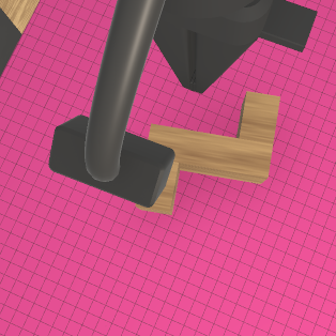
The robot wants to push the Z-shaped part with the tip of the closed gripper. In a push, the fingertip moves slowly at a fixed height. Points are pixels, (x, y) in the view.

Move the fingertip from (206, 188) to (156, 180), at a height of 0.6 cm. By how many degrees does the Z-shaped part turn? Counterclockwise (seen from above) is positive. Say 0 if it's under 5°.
-15
